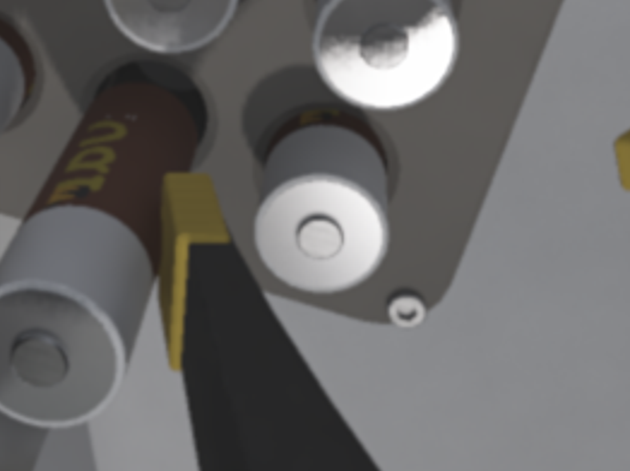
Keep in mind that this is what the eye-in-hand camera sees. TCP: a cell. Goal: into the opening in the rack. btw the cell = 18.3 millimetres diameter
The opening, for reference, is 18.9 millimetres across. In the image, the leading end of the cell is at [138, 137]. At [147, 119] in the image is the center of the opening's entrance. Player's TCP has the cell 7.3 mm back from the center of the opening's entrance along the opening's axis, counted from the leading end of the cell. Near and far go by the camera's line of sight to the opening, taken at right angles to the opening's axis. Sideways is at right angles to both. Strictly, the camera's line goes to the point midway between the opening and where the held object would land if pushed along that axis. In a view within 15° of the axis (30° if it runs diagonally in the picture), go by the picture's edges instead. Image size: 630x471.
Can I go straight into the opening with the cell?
Yes. It's lined up and straight, so guide it straight in.
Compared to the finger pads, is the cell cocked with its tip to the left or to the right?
Right
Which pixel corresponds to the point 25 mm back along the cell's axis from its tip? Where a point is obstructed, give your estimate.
[109, 203]
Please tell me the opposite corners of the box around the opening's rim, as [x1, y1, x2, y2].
[89, 64, 205, 173]
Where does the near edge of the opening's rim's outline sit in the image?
[169, 69]
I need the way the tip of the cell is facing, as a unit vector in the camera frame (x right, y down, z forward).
[0.24, -0.36, 0.90]
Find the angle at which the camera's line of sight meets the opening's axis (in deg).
23
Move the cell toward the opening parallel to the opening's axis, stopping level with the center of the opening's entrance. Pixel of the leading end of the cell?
[146, 120]
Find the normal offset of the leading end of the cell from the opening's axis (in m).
0.000
